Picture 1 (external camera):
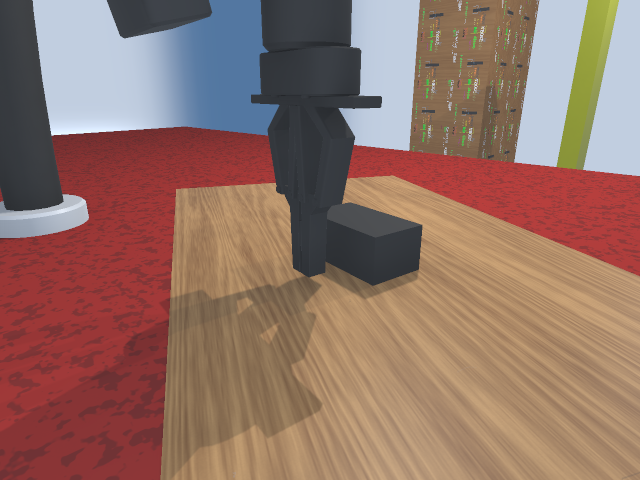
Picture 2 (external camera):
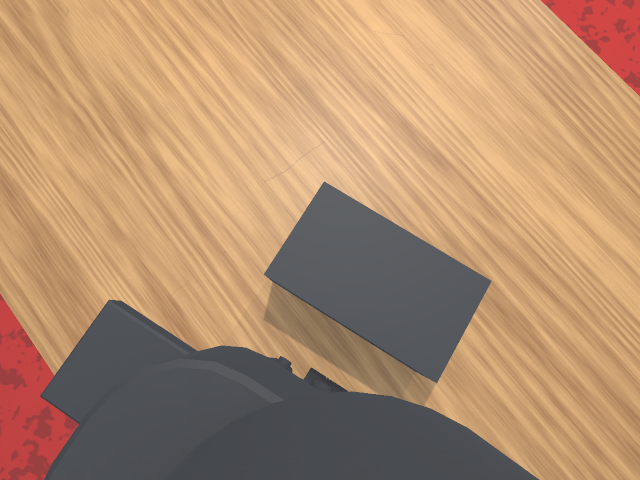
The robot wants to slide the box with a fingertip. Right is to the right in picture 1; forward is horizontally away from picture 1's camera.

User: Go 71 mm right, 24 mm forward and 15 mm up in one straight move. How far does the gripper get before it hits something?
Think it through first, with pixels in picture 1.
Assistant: Path of the gripper's tip: [308, 270] to [404, 238]
Height above the table: 8 mm to 23 mm
After 27 mm, a finger hits the box at [349, 256].
Answer: About 27 mm
